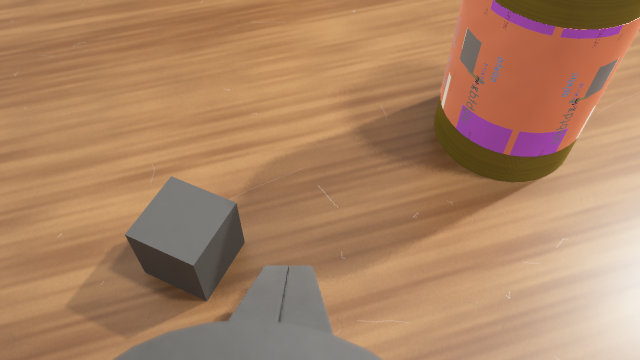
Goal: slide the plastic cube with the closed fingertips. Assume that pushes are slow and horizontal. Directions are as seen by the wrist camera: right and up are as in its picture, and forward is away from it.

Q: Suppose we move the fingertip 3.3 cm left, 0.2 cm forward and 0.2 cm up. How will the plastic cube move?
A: It slides, and turns clockwise by about 40° (seen from above).

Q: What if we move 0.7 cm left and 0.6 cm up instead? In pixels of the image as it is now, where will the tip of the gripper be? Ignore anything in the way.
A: [264, 249]

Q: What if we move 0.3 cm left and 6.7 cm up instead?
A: [278, 45]
